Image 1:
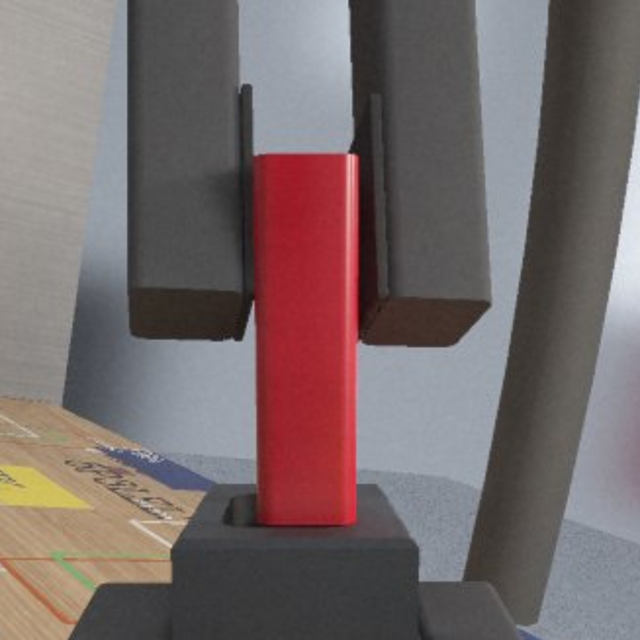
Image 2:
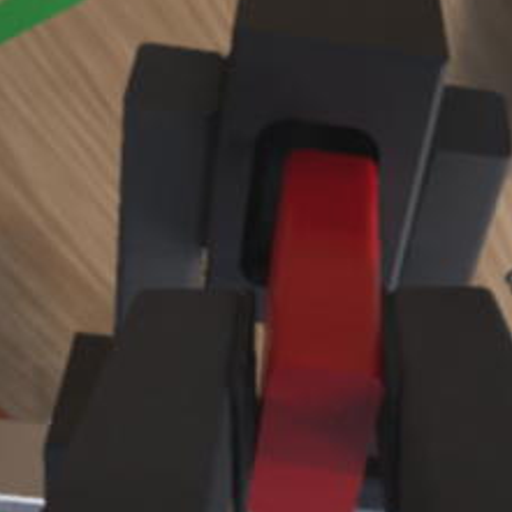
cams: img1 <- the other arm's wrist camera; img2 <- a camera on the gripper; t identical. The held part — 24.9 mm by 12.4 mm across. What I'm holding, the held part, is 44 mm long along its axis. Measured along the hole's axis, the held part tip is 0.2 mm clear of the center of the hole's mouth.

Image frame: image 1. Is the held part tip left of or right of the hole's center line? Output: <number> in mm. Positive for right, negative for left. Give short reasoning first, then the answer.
Tip at (305, 509), hole at (289, 508)
Gap along the axis ≈ 0.2 mm
Pushed straight in, it lands at (305, 510)
Its miss has a component of 16.2 px right
Scale that way ≈ 7.25 px/mm
Offset = 16.2 / 7.25 = 2.2 mm
Final answer: 2.2
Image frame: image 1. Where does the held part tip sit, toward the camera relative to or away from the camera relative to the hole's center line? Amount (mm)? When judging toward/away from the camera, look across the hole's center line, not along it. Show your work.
Image 1: tip at (305, 509), hole at (289, 508)
Image 2: tip at (320, 225), hole at (307, 212)
Let g be the gap along the axis, d the offset away from image 1's camera, and s the offset to the right in image 1
s ≈ 2.2 mm
In image 1 it looks -0.1 mm out along the axis: 0.99 g + 0.16 d = -0.1
In image 2 it looks 1.8 mm out along the axis: 0.57 g - 0.82 d + 0.08 s = 1.8
Solving: g = 0.2 mm, d = -1.8 mm
Final answer: toward, 1.8 mm
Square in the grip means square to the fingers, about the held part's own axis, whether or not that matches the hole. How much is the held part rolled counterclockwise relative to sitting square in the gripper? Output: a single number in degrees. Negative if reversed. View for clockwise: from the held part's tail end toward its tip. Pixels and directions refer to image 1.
-8
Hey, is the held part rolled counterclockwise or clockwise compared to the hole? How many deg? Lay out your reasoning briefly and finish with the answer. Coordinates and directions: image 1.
Across its tip, its midline runs from (260, 509) to (351, 509)
Matched to the hole, that would run from (260, 509) to (351, 509)
So it's rolled about 0°
Final answer: 0°
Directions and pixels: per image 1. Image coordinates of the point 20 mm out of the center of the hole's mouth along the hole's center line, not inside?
(288, 362)
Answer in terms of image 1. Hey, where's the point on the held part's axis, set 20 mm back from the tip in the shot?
(305, 361)
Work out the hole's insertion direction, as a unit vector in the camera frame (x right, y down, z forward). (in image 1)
[0.00, 0.98, 0.19]
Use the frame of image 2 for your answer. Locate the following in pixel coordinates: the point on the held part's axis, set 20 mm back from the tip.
(317, 314)
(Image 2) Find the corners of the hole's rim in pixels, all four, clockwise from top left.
(258, 114), (386, 131), (350, 299), (235, 284)
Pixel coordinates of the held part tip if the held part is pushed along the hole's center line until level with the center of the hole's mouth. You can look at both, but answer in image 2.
(320, 224)
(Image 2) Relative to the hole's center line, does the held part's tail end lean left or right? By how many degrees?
0°
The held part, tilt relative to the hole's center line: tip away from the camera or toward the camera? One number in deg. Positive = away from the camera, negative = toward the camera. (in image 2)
0
